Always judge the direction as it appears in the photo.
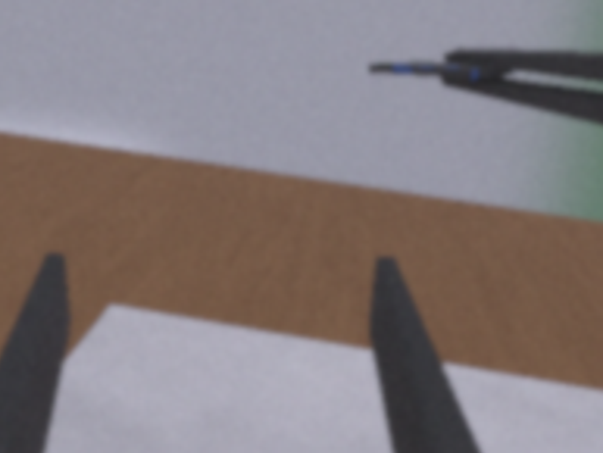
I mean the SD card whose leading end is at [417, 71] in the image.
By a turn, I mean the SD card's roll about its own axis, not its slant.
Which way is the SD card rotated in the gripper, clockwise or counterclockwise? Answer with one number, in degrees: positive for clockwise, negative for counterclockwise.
-5
